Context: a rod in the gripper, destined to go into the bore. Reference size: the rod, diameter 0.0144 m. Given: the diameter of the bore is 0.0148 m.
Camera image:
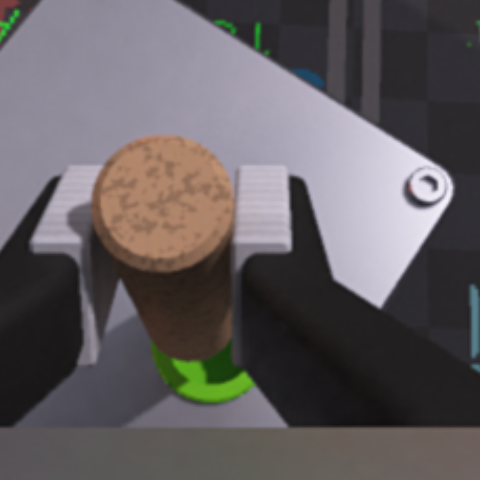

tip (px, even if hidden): (191, 317)
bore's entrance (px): (212, 339)
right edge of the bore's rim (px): (257, 339)
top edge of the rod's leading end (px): (192, 279)
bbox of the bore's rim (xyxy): [167, 294, 257, 385]
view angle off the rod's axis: 10°
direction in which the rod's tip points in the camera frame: [-0.02, 0.33, 0.94]
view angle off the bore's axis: 9°

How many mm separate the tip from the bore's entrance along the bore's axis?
Hard to tell from nearly end-on: roughly 1 to 20 mm. A look from the side would settle it.
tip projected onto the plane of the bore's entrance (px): (193, 326)

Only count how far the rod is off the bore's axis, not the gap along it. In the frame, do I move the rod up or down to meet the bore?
down

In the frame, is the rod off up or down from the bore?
up

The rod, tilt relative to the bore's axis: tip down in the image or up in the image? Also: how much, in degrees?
0°

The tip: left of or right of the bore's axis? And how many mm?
3.1 mm left

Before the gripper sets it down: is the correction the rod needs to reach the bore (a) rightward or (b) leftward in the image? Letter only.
a
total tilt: 0°
